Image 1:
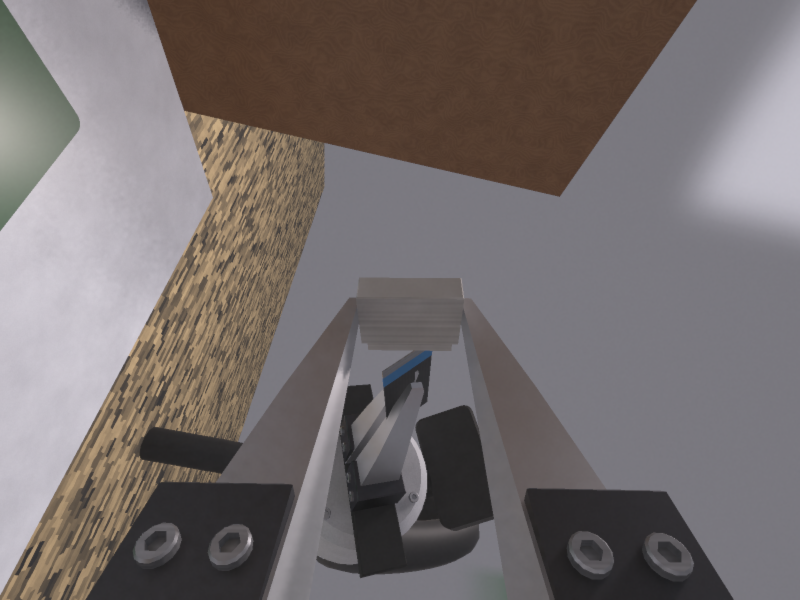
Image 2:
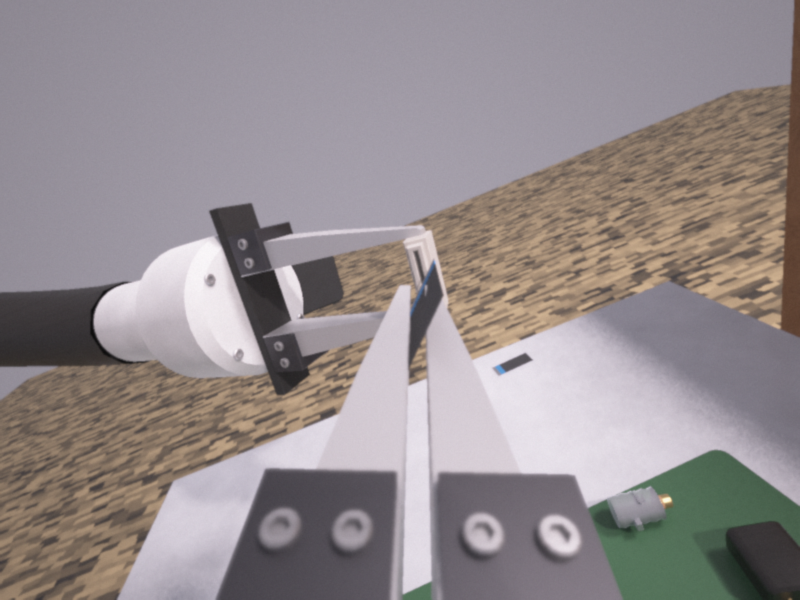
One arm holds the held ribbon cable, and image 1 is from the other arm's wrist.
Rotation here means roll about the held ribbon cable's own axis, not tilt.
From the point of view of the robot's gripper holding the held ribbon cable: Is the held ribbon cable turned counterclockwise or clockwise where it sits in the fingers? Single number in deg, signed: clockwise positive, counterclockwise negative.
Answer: +24
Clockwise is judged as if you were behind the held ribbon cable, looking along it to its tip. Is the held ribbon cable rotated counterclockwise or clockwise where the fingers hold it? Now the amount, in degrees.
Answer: clockwise, 24°
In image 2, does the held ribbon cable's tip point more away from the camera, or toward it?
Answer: away
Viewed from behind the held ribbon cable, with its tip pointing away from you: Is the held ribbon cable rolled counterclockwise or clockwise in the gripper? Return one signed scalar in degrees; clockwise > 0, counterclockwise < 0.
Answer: +24
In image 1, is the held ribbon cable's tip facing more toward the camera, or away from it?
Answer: toward
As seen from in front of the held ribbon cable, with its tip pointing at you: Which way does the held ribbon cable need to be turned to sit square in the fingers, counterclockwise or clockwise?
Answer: clockwise
